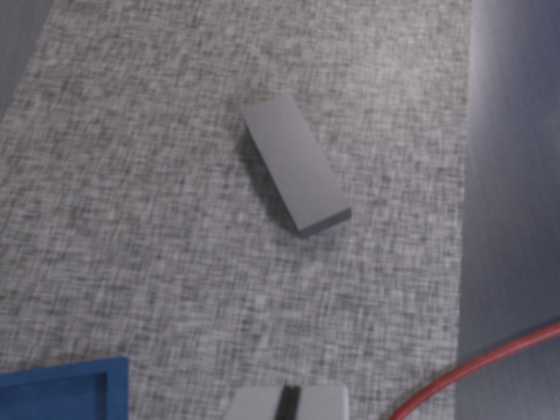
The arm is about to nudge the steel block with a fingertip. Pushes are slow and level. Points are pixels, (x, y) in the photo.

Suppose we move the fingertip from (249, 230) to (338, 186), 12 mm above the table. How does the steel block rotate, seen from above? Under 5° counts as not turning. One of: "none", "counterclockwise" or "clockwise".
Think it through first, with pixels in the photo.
In the photo, it goes mostly right.
The center of mass is at (295, 164).
The push's line passes below the center of mass.
Pushing right, below the center of mass, turns it counterclockwise.
Answer: counterclockwise
